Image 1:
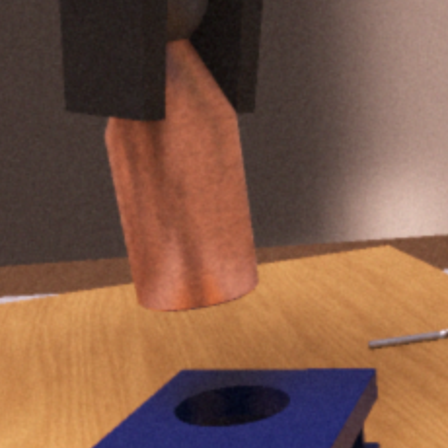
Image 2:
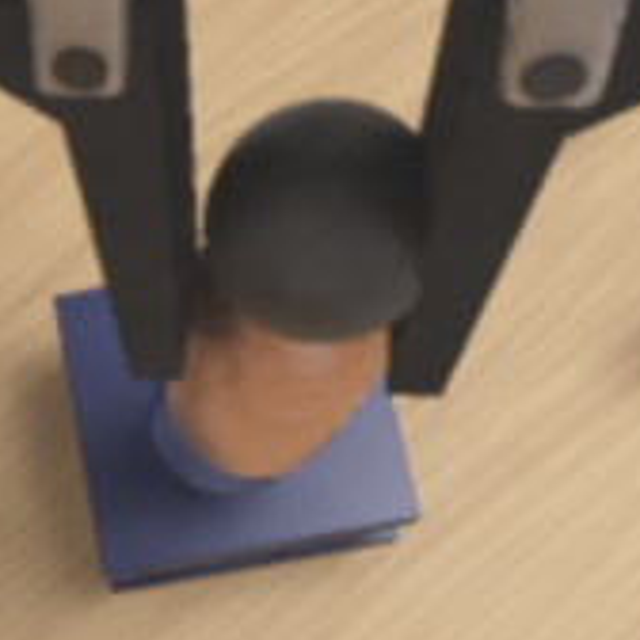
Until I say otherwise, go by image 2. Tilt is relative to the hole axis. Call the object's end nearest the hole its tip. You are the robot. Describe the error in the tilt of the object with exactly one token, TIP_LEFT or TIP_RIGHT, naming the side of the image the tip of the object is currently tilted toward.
TIP_LEFT
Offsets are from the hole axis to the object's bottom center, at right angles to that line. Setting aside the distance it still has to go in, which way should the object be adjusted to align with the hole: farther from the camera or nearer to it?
Farther
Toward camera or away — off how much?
2.8 mm toward the camera.
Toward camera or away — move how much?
2.8 mm away from the camera.
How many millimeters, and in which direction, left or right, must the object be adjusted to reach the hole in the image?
3.6 mm, left
